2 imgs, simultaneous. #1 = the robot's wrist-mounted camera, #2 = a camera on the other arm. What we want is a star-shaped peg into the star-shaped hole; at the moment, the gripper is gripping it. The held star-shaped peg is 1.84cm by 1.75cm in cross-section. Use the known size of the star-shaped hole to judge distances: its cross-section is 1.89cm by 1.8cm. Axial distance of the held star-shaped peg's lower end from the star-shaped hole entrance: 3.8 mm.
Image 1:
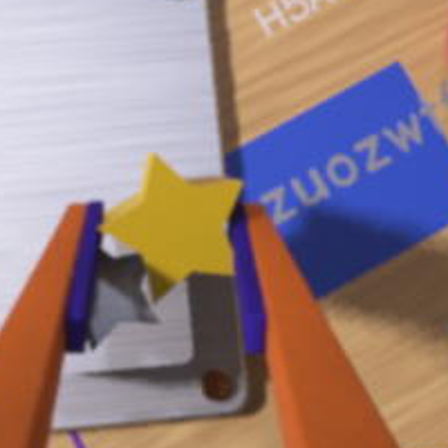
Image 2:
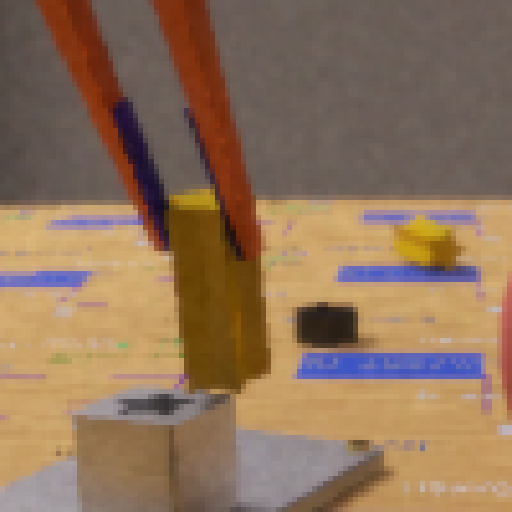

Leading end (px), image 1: (166, 211)
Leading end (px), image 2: (226, 378)

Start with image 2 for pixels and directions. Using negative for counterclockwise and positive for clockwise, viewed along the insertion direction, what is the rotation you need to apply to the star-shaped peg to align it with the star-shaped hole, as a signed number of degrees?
-5°

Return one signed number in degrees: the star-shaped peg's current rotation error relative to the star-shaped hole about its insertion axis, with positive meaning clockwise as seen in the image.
5
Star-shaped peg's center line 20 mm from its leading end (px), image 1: (171, 219)

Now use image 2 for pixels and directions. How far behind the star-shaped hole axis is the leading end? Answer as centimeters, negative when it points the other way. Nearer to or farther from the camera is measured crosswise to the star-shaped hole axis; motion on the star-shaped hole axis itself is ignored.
0.4

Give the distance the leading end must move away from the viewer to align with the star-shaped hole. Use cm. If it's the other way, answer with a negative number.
-0.4
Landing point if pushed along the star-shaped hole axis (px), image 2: (226, 396)
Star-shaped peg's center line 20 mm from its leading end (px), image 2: (215, 288)
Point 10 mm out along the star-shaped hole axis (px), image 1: (102, 287)
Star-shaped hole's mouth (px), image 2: (154, 404)
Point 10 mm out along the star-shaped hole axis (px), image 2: (151, 357)

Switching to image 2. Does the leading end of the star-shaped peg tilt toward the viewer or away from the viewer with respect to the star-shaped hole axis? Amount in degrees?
Away, 9°
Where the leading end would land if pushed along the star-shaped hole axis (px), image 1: (166, 214)
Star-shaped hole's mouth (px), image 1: (106, 290)
